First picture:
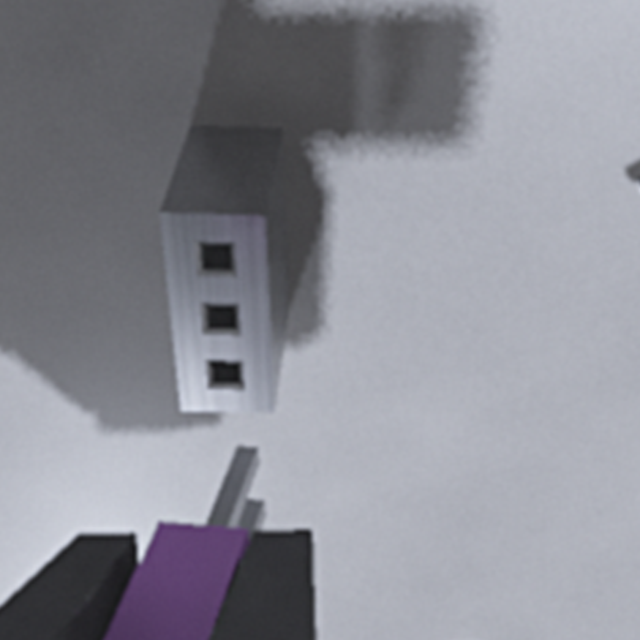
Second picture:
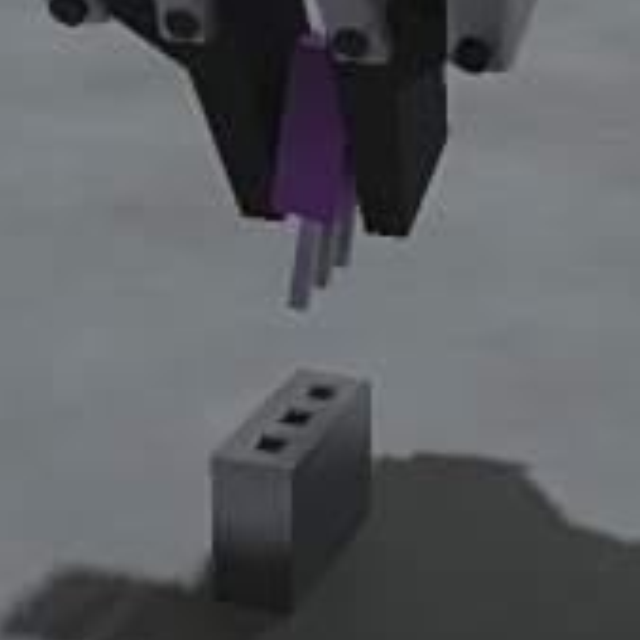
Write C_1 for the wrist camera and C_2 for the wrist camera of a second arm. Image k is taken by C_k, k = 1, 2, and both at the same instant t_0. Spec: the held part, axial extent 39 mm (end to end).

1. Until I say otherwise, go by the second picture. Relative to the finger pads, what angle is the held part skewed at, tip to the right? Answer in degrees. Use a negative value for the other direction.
-8

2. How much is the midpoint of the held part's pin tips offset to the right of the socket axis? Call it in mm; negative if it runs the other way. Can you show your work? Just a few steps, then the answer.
Tip at [319, 284], socket at [294, 416]
Gap along the axis ≈ 11.6 mm
Pushed straight in, it lands at [319, 357]
Its miss has a component of 25.1 px to the right
Scale that way ≈ 7.19 px/mm
Offset = 25.1 / 7.19 = 3.5 mm
=> 3.5

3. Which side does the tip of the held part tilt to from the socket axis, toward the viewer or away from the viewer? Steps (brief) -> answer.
If it were straight, the held part would be seen about 67° from end-on
It's seen about 64° from end-on
Its rear end leans 67 - 64 = 3° toward the viewer, so its tip points away from the viewer
=> Away

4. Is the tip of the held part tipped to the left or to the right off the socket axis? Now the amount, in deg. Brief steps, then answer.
Tip at [319, 284]
20 mm back along its center line: [338, 157]
If it were straight, that would be at [319, 153]
The difference has a component of 19.2 px to the right
At about 7.23 px/mm, that's 19.2 / 7.23 = 2.7 mm
Its rear end leans asin(2.7 / 20) = 8° that way, so its tip points to the left
=> Left, 8 degrees

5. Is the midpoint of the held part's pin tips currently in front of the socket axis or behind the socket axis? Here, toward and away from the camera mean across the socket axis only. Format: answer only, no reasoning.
Behind
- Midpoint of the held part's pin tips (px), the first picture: [255, 506]
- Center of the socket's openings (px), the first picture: [220, 319]
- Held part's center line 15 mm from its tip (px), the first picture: [219, 605]
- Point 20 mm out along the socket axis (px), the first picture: [194, 433]
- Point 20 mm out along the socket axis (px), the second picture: [294, 281]
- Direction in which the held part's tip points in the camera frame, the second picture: [-0.20, 0.91, 0.36]
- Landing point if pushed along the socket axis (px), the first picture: [265, 440]

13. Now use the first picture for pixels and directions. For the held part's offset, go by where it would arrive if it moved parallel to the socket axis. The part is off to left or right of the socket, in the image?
Right

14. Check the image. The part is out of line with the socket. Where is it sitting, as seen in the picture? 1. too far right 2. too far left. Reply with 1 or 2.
1
